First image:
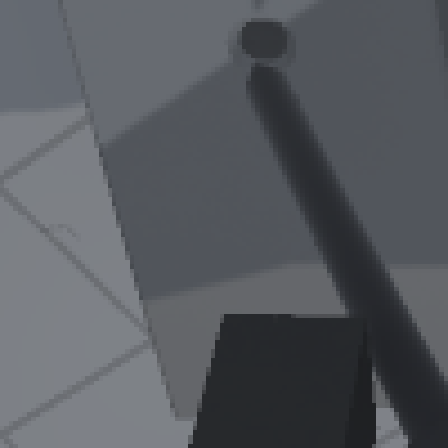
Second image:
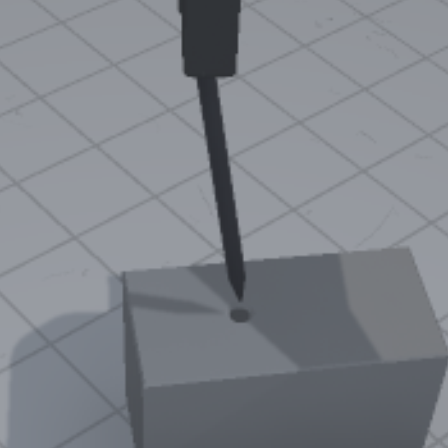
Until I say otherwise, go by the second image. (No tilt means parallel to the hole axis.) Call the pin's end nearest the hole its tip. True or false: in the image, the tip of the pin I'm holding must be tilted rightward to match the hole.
False
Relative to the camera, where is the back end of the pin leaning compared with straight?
Away from the camera
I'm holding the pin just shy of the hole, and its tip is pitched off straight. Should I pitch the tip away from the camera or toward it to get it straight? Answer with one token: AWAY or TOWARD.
AWAY
